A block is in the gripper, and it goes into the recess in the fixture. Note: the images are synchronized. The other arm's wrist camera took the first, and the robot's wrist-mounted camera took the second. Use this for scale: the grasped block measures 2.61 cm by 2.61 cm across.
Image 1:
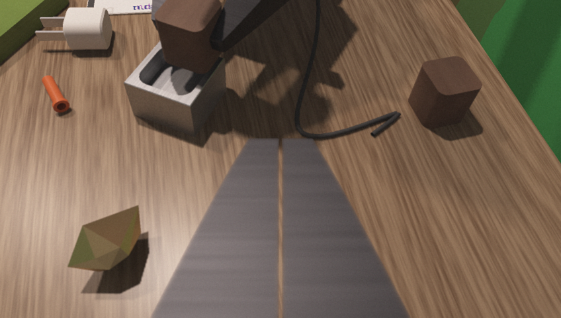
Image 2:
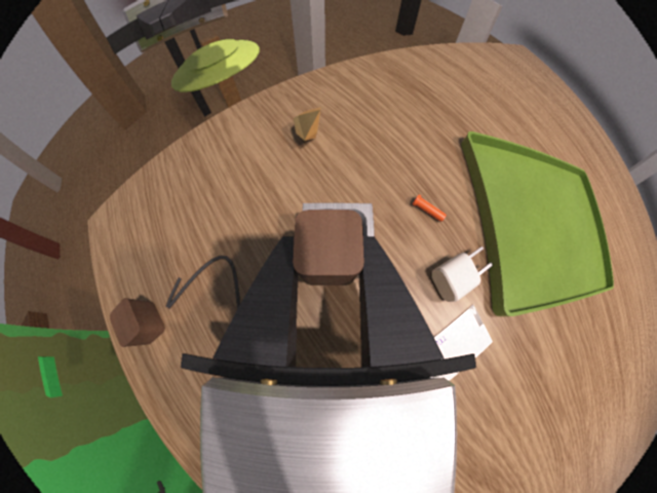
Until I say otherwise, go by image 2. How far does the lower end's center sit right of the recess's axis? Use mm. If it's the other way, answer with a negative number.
-3.9
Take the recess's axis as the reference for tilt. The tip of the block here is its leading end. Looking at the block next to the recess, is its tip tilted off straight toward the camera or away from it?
Its tip is tilted off toward the camera.
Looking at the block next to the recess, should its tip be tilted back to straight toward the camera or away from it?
Its tip should be tilted back away from the camera.
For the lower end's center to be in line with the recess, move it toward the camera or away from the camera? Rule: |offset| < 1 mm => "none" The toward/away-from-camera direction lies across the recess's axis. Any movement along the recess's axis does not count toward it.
away
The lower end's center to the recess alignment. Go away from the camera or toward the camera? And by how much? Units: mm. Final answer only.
away, 13.3 mm
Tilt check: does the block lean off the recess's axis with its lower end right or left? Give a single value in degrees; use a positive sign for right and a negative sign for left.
0
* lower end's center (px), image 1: (195,52)
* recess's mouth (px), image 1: (175,69)
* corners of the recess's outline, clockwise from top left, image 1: (164,43), (215,60), (187,98), (133,79)
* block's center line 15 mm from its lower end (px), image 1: (191,30)
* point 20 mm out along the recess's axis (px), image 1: (169,39)
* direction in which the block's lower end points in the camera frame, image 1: [-0.04, 0.55, 0.83]
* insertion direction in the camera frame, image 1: [-0.05, 0.58, 0.82]
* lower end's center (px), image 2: (328,259)
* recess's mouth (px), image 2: (338,236)
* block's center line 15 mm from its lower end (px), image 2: (328,250)
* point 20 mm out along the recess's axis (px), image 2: (339,222)
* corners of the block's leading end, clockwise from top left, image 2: (302,234), (354,234), (355,285), (301,285)
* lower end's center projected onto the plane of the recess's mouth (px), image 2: (328,260)
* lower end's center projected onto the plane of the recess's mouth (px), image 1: (195,57)
